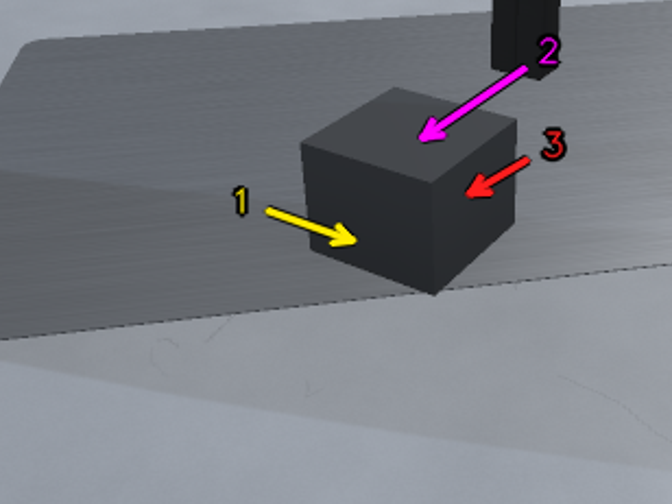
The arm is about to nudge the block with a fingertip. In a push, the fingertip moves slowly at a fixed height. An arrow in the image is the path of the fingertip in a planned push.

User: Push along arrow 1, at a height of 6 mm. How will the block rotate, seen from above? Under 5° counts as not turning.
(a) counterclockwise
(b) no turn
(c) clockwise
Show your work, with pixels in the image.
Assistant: The push goes from [268, 211] to [352, 240].
In the image, it goes mostly right.
The center of mass is at [413, 185]. Projected to the push's height, it's at [414, 217].
The push's line passes below the center of mass.
Pushing right, below the center of mass, turns it counterclockwise.
Answer: a
